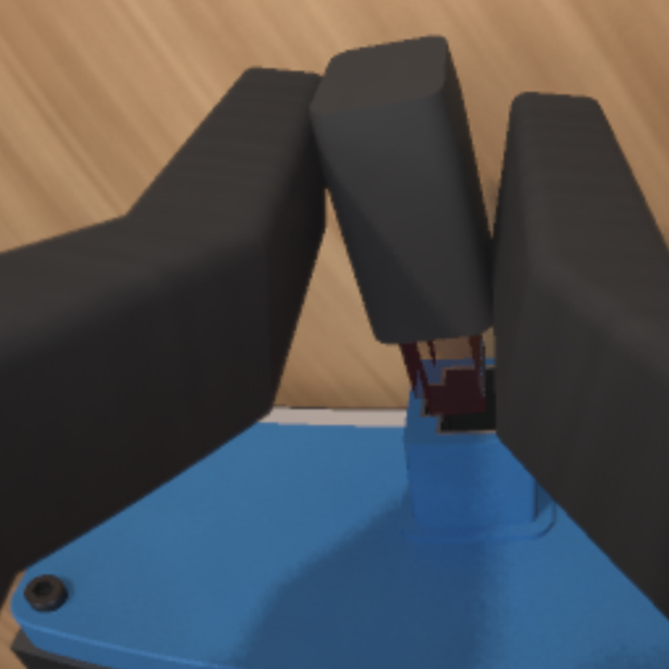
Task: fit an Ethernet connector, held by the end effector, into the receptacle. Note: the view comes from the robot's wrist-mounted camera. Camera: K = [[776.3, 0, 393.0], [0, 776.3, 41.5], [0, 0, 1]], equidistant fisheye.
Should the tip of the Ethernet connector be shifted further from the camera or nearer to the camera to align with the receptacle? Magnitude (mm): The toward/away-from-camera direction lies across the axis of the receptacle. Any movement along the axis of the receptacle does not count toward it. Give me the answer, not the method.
Nearer, 1 mm
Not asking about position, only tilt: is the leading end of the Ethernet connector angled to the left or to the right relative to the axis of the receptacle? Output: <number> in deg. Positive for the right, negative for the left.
6.6
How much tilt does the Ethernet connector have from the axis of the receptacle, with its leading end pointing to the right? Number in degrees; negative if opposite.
6.6
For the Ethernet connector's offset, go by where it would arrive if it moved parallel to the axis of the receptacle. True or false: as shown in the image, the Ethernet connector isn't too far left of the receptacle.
False
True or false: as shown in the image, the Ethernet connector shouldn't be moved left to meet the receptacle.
True
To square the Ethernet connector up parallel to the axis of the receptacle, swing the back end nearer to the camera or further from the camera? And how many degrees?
Further, 5.1°
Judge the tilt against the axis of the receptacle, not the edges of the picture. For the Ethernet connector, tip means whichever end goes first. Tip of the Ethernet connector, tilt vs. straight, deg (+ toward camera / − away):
-5.1°
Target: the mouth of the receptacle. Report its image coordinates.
x=471, y=398
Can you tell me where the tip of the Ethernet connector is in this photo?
x=459, y=382
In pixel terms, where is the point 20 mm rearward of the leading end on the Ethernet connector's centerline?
x=429, y=261
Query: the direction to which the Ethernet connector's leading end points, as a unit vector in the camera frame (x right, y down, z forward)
[0.22, 0.92, 0.33]
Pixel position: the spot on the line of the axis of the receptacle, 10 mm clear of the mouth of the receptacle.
x=467, y=338
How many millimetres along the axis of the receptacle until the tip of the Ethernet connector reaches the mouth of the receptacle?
2 mm
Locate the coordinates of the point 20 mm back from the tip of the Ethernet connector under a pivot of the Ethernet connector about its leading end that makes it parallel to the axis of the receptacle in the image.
x=448, y=250
